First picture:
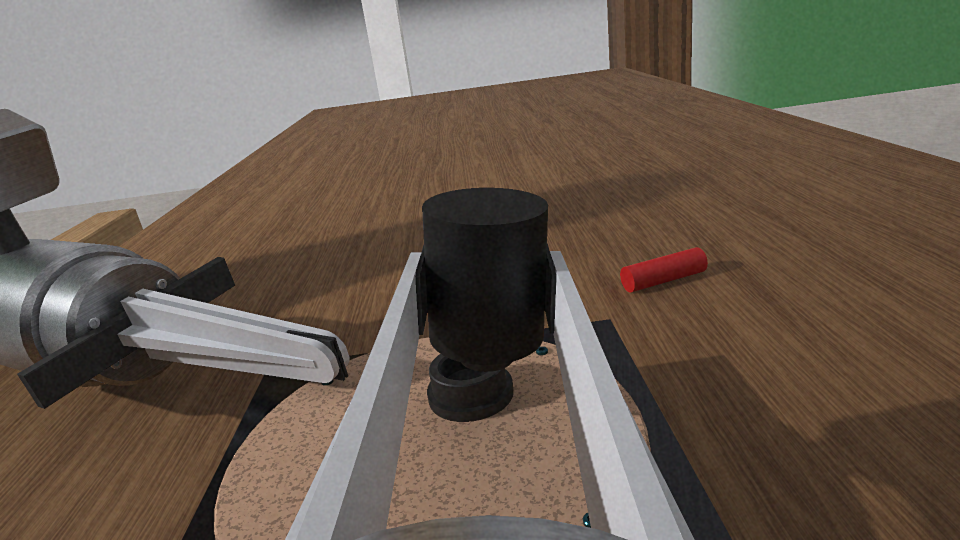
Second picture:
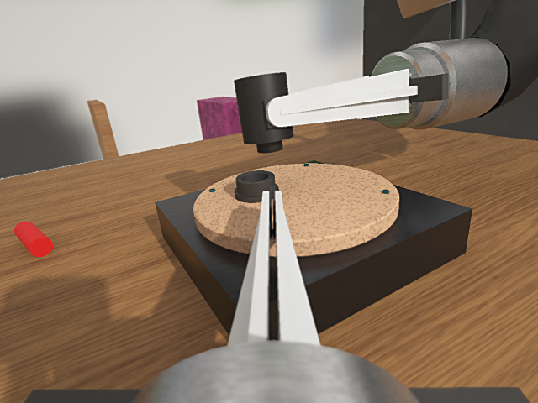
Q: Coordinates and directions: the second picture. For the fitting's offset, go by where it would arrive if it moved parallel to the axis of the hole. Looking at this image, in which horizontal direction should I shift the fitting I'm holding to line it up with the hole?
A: To the left.

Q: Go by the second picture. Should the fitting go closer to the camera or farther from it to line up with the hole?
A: Closer

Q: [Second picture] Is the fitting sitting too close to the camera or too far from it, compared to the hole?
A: Too far

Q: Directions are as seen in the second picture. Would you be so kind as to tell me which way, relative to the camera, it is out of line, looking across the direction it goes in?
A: Away from the camera

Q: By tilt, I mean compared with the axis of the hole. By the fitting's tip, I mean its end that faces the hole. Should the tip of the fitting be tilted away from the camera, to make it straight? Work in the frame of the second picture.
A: Yes

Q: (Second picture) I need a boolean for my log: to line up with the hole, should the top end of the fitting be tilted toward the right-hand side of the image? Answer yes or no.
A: yes
